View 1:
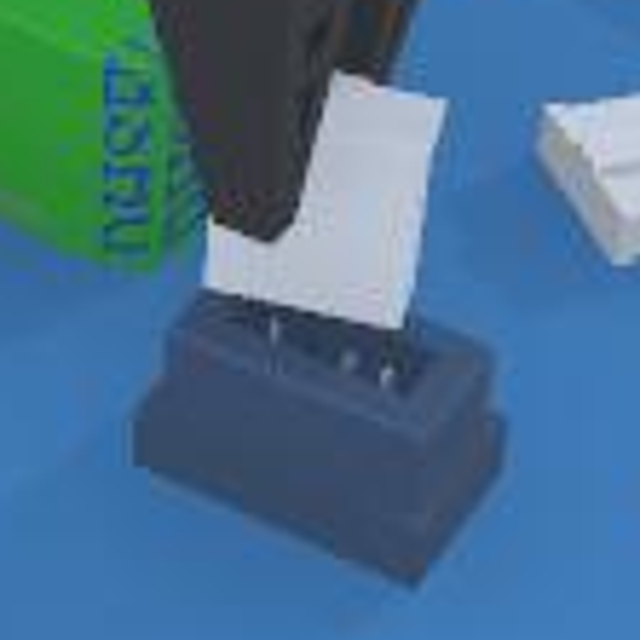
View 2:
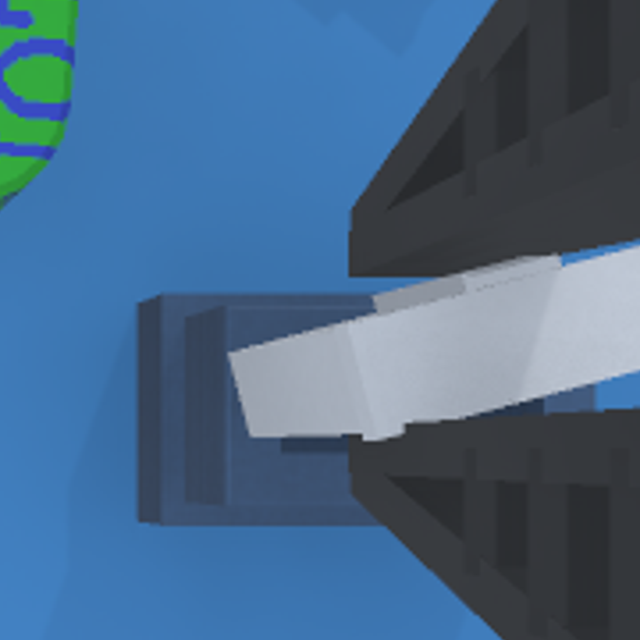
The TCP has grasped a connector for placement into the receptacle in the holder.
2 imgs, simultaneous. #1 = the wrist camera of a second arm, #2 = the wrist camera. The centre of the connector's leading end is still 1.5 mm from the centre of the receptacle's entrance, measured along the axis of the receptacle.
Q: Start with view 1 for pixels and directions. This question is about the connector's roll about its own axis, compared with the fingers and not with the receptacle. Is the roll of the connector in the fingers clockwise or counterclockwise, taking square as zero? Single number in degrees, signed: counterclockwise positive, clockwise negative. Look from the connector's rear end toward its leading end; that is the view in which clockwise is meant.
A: 15
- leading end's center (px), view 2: (362, 362)
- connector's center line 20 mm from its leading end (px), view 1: (324, 132)
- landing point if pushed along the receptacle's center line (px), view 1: (308, 300)
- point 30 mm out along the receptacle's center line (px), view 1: (357, 95)

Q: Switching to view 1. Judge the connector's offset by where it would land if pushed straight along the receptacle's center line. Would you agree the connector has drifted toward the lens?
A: No
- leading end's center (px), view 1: (309, 289)
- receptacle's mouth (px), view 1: (332, 336)
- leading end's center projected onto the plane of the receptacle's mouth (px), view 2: (354, 363)
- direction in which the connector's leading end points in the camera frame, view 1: [-0.03, 0.61, 0.79]

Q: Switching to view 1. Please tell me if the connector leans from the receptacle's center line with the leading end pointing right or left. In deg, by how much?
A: 0°

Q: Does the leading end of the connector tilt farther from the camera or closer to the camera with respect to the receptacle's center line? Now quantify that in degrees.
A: 0°

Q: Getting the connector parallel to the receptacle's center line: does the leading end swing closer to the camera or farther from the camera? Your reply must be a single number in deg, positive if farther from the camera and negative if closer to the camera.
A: 0

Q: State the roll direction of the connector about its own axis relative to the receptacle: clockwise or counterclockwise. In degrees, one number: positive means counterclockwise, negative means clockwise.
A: 15

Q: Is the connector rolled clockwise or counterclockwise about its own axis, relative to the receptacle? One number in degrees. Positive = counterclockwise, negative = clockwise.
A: 15
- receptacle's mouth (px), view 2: (412, 405)
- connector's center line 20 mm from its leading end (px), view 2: (498, 342)
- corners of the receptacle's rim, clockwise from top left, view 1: (260, 277), (441, 354), (407, 397), (223, 318)

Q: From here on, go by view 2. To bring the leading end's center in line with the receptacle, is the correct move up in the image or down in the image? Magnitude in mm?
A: down, 3.8 mm

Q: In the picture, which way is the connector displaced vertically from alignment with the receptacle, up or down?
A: Up
